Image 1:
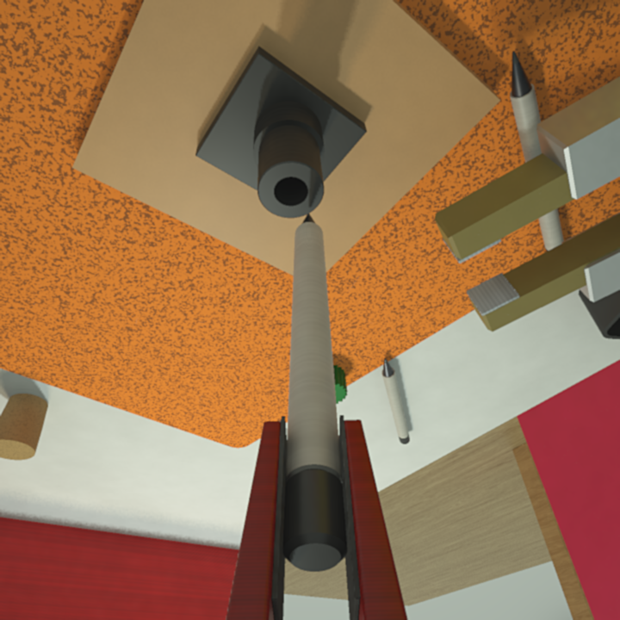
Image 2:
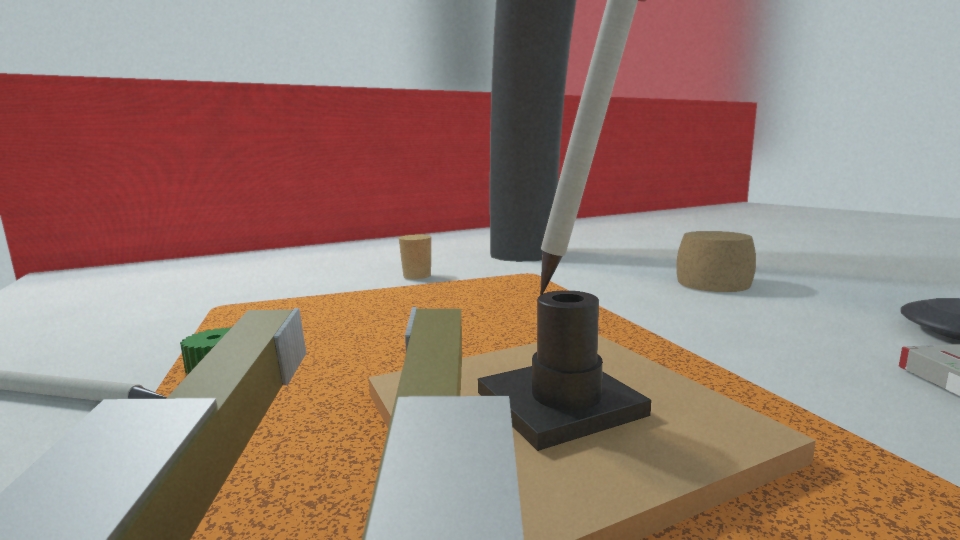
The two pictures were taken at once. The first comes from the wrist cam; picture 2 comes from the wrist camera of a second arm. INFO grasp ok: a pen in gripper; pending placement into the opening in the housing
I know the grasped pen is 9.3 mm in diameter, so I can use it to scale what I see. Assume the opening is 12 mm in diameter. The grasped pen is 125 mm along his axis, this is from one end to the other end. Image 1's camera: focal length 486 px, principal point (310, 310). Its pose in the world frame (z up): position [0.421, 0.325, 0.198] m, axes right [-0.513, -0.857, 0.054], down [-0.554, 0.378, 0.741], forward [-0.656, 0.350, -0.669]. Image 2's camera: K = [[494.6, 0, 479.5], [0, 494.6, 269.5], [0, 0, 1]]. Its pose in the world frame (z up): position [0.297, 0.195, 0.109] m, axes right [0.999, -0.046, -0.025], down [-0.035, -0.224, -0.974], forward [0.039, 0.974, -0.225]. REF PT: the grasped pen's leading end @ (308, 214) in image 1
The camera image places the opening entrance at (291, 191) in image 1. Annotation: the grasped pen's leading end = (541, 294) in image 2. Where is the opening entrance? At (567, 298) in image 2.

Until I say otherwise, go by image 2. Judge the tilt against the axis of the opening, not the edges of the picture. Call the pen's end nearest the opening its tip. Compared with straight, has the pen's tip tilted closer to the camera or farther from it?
Farther from the camera.
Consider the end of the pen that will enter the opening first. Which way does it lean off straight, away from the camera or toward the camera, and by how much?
Away from the camera, 3°
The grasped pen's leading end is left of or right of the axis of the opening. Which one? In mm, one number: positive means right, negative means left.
-10
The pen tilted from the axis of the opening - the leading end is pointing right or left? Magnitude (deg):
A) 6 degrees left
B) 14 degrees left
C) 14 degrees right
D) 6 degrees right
B
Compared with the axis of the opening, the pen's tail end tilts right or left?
right
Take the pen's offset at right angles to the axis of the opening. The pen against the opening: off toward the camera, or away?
toward the camera
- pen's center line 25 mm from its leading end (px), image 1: (309, 245)
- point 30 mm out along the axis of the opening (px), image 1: (293, 248)
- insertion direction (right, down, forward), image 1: [-0.05, -0.74, 0.67]
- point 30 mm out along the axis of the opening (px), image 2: (569, 219)
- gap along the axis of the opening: 2 mm
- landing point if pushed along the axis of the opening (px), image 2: (541, 299)
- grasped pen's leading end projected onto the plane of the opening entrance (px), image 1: (308, 211)
